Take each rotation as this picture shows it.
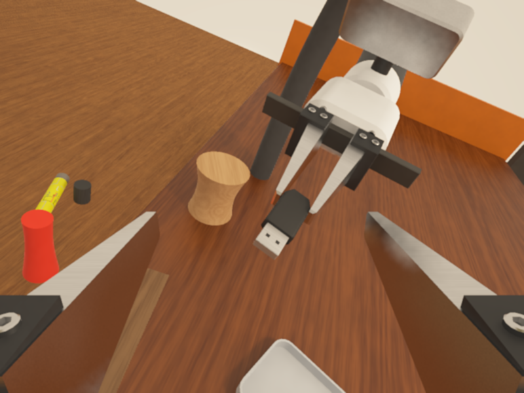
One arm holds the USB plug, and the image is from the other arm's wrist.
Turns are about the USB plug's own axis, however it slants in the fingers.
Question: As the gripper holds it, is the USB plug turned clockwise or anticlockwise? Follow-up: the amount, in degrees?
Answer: 9.1° clockwise
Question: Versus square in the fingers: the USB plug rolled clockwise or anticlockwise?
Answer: clockwise
